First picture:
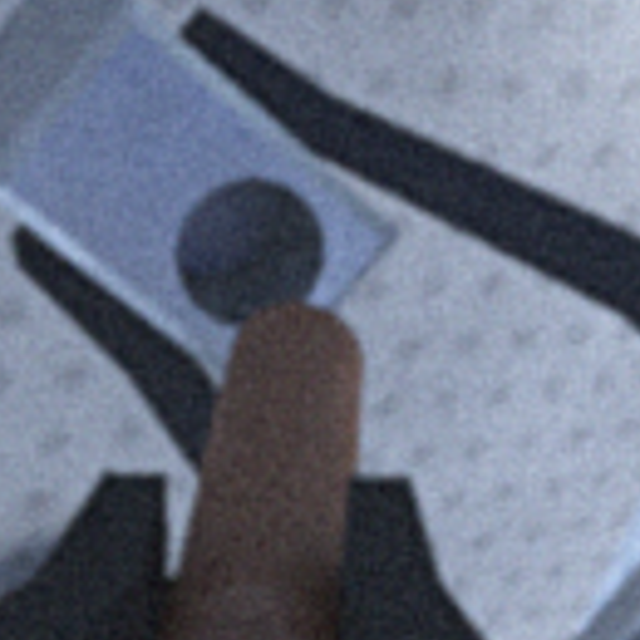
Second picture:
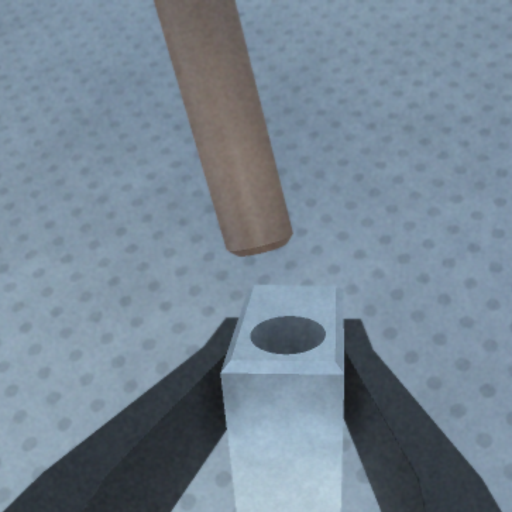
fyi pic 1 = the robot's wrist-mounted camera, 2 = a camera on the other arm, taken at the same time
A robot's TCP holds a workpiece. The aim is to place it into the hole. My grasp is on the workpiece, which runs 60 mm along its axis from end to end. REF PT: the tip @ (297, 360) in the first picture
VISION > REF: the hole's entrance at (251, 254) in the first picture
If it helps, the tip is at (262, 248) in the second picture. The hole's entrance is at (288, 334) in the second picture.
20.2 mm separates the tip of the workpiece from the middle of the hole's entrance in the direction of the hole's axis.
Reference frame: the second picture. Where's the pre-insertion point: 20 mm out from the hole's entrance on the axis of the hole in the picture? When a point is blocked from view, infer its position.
(284, 243)
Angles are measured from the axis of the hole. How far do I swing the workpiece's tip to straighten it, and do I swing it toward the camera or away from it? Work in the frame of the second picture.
13°, away from the camera
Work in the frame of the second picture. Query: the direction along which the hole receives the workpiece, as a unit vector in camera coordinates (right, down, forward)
[-0.02, 0.86, 0.51]
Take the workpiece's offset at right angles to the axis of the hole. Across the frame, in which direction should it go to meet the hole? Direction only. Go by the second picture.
right
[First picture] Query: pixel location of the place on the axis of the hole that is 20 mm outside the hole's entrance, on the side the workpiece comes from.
(298, 307)
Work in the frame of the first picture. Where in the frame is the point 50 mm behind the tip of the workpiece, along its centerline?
(258, 609)
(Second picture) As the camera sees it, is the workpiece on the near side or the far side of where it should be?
the near side
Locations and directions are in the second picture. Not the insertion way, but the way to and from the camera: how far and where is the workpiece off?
2.7 mm too close to the camera
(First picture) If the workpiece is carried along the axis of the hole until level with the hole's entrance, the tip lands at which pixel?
(250, 302)
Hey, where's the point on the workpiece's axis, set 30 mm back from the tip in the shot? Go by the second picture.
(214, 74)
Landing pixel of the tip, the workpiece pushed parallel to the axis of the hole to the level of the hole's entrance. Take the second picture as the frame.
(267, 341)
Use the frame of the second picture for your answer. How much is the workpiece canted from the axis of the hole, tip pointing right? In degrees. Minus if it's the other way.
12
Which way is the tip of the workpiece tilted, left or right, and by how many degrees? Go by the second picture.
Right, 12 degrees
